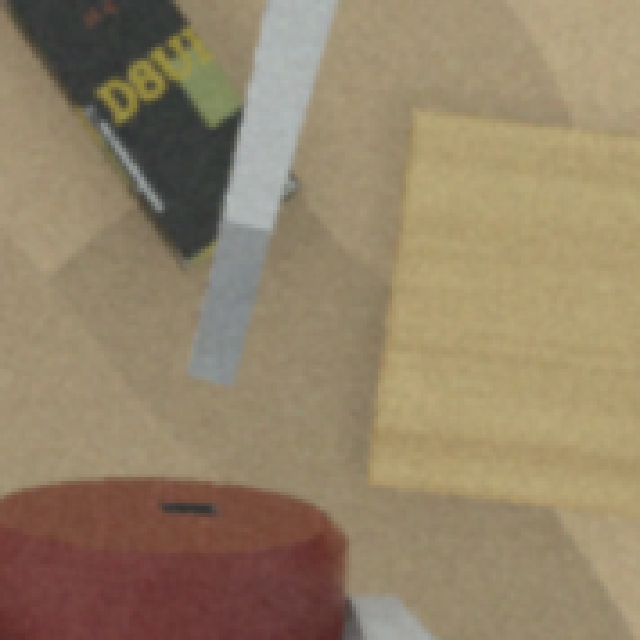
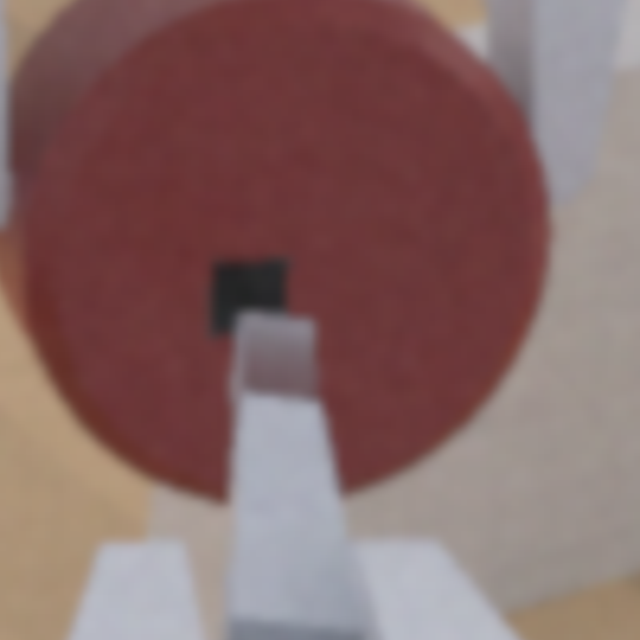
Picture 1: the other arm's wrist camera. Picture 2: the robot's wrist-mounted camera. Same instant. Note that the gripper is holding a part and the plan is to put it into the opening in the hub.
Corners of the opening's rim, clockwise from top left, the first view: (159, 501), (212, 502), (218, 514), (165, 513)
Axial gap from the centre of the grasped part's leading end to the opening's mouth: 10.9 mm
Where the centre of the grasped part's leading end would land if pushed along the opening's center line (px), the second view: (228, 290)
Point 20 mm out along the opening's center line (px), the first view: (198, 265)
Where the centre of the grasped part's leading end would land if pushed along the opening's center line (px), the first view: (204, 509)
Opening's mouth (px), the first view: (188, 508)
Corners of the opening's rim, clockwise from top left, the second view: (211, 261), (288, 258), (286, 332), (210, 336)
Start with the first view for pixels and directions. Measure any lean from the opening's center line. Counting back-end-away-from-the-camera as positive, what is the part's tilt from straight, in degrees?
4 degrees
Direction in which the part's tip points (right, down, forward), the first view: [-0.22, 0.96, 0.20]
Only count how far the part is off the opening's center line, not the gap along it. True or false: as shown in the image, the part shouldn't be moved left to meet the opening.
False
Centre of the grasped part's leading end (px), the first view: (209, 378)
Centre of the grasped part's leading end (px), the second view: (271, 349)
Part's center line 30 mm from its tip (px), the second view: (283, 562)
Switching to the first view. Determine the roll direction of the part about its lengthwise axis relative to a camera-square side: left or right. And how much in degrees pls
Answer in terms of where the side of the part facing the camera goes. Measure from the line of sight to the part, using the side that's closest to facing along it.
Unclear from this view: probably between 20° left and 16° right. A closer look or another angle would help.
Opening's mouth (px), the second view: (249, 297)
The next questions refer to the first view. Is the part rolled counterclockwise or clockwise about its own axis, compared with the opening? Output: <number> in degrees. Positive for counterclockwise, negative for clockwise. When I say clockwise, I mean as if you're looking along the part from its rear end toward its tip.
-6
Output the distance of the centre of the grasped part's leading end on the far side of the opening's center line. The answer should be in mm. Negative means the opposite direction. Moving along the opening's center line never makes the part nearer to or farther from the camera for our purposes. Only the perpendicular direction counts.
-0.3
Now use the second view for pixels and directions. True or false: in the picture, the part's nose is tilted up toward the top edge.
True
